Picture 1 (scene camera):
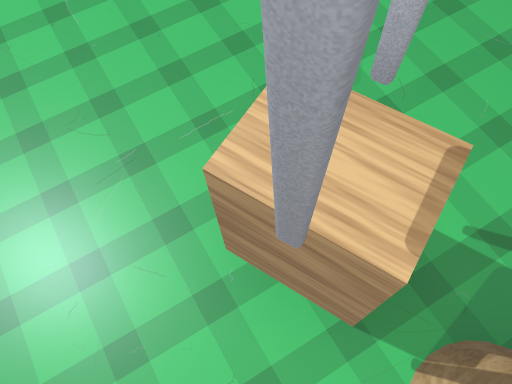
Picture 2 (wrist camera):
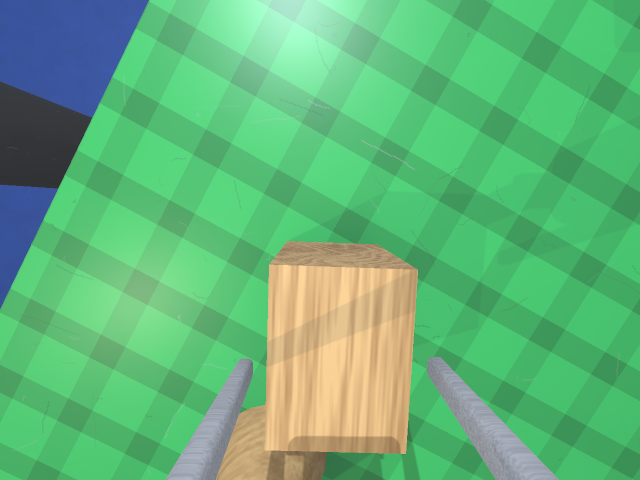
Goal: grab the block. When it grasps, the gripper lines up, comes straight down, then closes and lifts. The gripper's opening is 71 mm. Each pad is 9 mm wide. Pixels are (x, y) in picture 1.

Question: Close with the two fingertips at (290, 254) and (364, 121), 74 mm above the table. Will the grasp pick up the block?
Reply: Yes.
